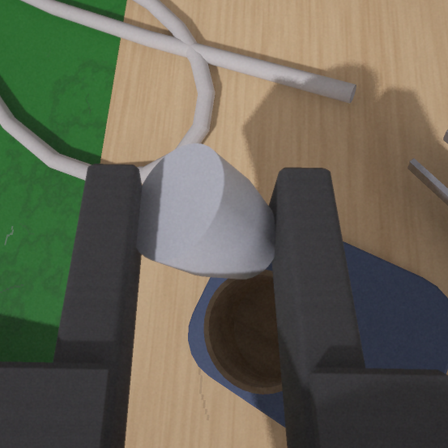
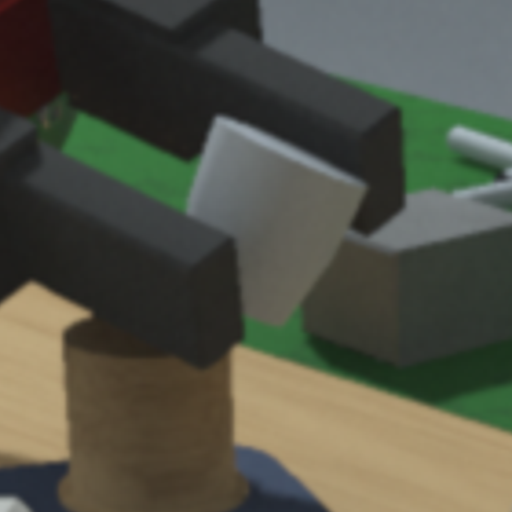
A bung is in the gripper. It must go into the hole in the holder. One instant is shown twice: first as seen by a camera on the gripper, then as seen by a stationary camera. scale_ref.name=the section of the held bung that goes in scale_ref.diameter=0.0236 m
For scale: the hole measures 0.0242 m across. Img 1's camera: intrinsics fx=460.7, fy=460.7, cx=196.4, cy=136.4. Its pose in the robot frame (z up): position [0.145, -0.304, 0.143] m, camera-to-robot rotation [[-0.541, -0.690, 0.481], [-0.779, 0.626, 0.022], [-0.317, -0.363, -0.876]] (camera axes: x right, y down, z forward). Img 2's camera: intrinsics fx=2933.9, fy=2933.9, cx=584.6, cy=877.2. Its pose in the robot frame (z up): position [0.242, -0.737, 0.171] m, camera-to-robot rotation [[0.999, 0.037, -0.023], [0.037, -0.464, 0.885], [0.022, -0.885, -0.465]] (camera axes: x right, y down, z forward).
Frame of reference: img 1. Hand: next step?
Tilt the bung's tail end 23 degrees right and 12 degrees down in the image, pivoting on its leading end. Move the bung 18.7 mm down in the image. Then push it straight in.
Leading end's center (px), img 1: (247, 240)
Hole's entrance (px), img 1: (258, 328)
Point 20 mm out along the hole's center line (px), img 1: (238, 328)
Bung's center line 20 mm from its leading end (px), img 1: (190, 208)
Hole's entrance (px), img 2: (146, 333)
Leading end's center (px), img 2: (230, 301)
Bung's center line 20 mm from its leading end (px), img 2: (280, 180)
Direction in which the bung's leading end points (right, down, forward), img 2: [-0.42, 0.88, 0.25]
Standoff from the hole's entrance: 8.8 mm
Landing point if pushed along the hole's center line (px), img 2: (232, 357)
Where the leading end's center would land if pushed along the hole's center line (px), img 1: (255, 246)
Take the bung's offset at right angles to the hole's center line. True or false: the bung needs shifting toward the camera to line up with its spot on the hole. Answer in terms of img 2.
False
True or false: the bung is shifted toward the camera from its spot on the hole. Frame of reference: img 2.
True
